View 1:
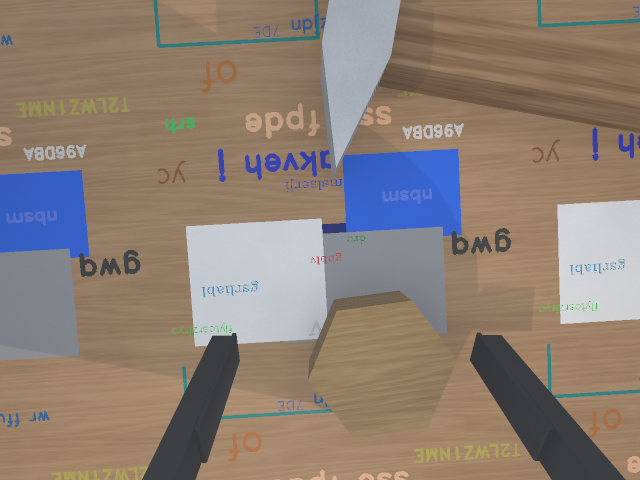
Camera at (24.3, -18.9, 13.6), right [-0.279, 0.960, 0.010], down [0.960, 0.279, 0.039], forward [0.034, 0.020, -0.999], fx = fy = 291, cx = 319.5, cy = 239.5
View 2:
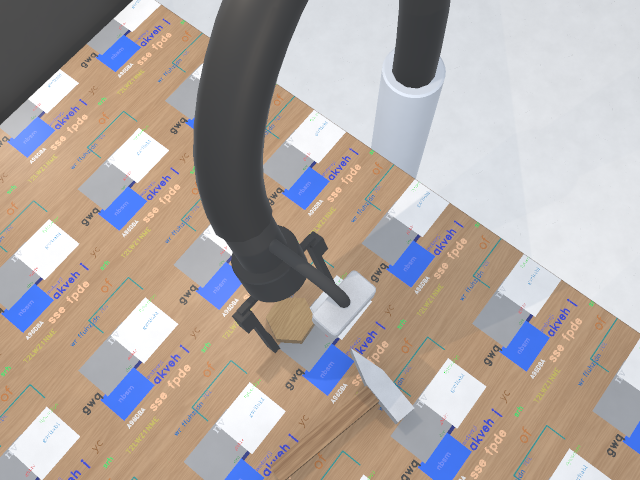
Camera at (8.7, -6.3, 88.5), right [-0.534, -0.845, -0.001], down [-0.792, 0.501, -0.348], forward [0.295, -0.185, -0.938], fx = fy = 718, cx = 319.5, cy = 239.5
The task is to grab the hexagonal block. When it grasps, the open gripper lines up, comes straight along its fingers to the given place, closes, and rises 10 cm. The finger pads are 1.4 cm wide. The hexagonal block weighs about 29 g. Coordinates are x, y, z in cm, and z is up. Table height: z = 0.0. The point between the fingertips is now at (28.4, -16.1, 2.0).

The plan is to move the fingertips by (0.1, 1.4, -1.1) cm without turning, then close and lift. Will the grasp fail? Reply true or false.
false
